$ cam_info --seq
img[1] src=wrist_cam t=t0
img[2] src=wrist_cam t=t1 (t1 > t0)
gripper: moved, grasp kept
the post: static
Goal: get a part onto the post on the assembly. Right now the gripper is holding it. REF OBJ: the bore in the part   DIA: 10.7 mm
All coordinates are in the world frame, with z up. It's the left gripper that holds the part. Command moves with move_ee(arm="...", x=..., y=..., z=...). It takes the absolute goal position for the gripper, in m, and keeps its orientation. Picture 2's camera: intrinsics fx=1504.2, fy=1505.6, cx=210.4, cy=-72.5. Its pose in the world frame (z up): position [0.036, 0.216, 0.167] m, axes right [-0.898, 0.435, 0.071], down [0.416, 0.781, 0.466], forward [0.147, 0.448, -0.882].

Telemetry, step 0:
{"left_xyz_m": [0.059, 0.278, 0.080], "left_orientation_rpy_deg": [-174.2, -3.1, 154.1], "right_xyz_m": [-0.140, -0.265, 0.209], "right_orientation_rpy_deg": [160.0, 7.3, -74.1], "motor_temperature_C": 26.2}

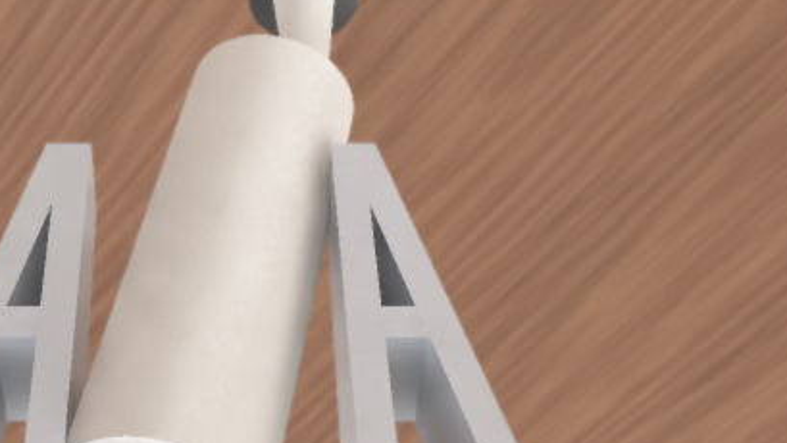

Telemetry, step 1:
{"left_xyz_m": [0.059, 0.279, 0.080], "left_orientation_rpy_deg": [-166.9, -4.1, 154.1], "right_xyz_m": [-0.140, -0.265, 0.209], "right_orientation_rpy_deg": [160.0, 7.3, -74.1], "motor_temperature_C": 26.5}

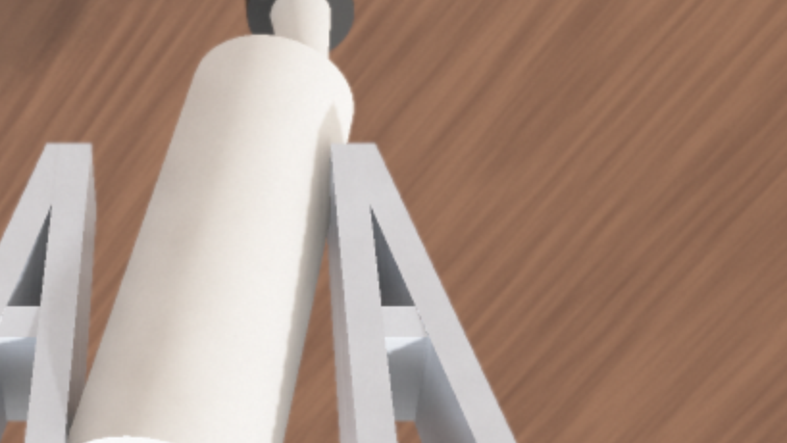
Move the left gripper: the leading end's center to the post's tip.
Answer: move_ee(arm="left", x=0.056, y=0.280, z=0.079)
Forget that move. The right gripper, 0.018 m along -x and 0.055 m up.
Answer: move_ee(arm="right", x=-0.158, y=-0.265, z=0.264)
